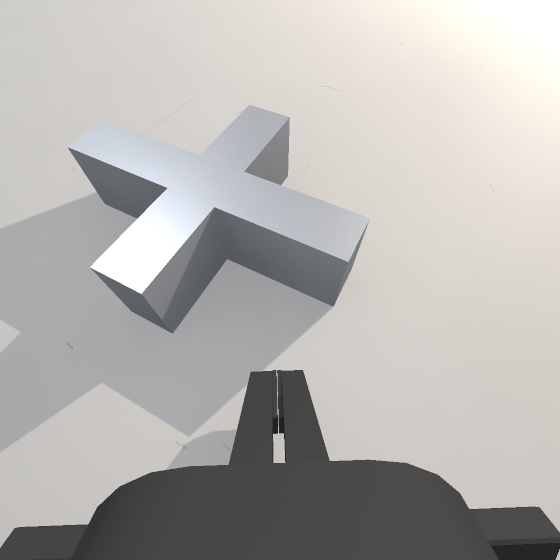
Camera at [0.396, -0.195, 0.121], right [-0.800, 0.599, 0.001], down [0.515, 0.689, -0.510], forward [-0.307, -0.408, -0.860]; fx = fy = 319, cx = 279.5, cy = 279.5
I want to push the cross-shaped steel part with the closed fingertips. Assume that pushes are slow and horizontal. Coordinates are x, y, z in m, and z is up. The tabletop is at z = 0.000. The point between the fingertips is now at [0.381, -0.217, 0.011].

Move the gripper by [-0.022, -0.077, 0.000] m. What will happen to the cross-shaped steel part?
It slides along with almost no turn.
